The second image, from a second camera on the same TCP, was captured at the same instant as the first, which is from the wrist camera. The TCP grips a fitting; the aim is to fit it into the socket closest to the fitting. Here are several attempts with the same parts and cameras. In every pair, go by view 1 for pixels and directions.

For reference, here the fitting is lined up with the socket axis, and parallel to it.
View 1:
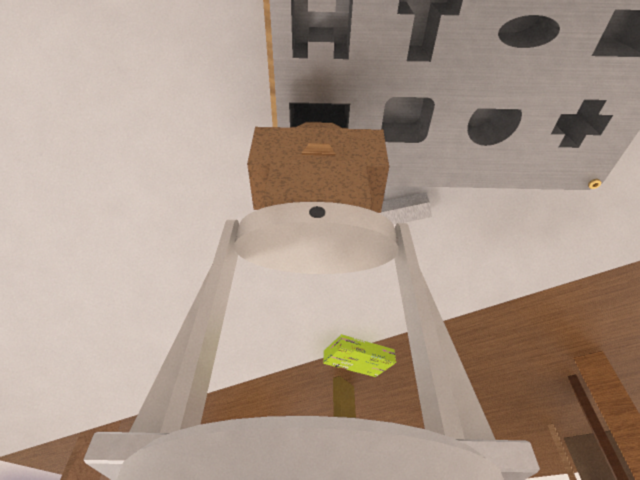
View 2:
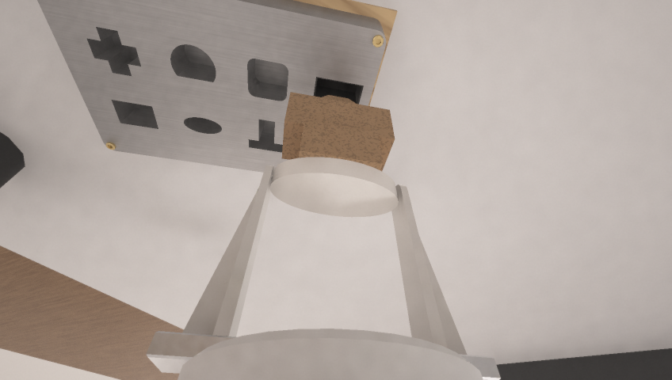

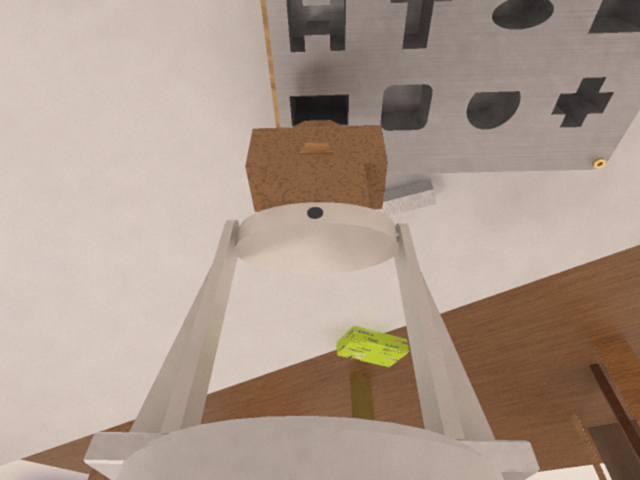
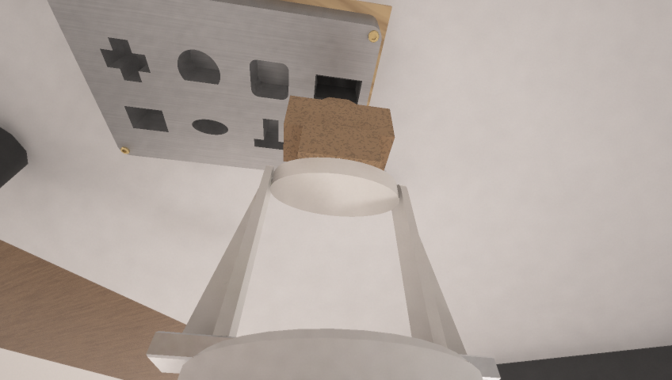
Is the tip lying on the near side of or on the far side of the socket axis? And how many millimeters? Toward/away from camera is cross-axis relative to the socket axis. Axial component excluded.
0 mm

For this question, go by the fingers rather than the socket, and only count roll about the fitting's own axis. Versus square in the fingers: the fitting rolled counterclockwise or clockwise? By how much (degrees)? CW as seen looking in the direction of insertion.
counterclockwise, 3°
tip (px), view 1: (317, 126)
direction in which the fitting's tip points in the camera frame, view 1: [0.01, -0.72, 0.70]
